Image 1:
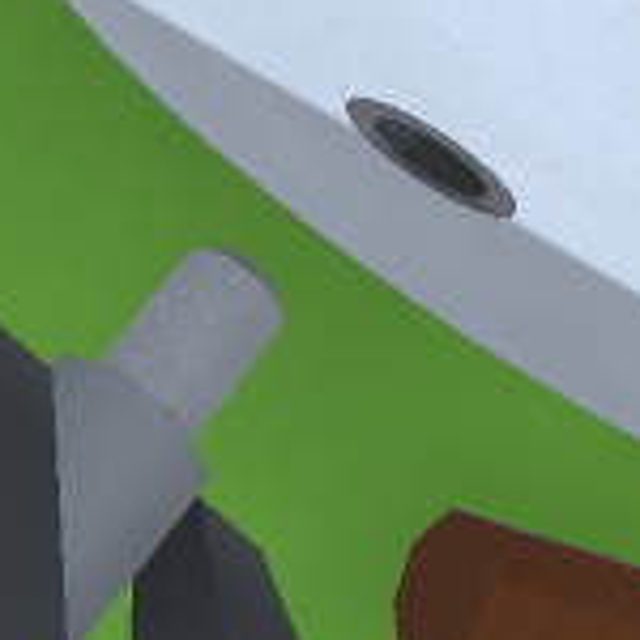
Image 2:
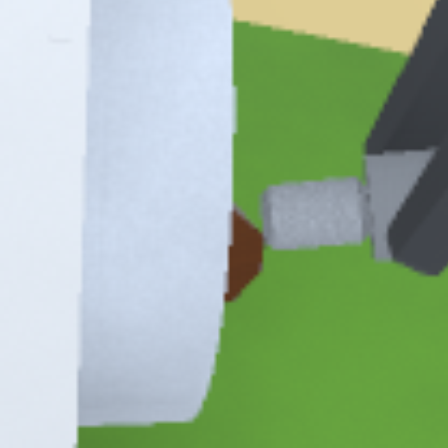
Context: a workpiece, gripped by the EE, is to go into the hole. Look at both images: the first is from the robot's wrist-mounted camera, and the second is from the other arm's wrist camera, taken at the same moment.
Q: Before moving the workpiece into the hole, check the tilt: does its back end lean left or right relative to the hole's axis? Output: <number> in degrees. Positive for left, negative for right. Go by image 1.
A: 4
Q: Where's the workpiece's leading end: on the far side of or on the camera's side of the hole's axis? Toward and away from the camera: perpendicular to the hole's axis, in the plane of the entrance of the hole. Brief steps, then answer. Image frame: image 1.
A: Image 1: tip at [246, 276], hole at [430, 157]
Image 2: tip at [262, 219], hole at [178, 127]
Let g be the gap along the axis, d the offset away from image 1's camera, and s the offset to the right in image 1
s ≈ -5.9 mm
In image 1 it looks 14.4 mm out along the axis: 0.97 g + 0.26 d + 0.01 s = 14.4
In image 2 it looks 12.1 mm across the axis (down is positive): 0.61 d - 0.79 s = 12.1
Solving: g = 11.6 mm, d = 12.2 mm
So: far side
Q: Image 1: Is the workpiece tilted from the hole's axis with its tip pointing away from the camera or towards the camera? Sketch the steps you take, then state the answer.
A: If it were straight, the workpiece would be seen about 81° from end-on
It's seen about 68° from end-on
Its back end leans 81 - 68 = 13° towards the camera, so its tip points away from the camera
So: away
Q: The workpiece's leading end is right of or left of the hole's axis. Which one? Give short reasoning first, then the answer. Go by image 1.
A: Tip at [246, 276], hole at [430, 157]
Gap along the axis ≈ 11.7 mm
Pushed straight in, it lands at [335, 146]
Its miss has a component of 84.2 px left
Scale that way ≈ 14.3 px/mm
Offset = 84.2 / 14.3 = 5.9 mm
So: left
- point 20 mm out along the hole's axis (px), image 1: [263, 402]
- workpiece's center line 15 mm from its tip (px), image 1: [121, 431]
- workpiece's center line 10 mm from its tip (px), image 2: [338, 211]
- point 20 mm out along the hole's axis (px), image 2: [333, 125]
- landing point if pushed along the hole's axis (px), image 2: [173, 221]
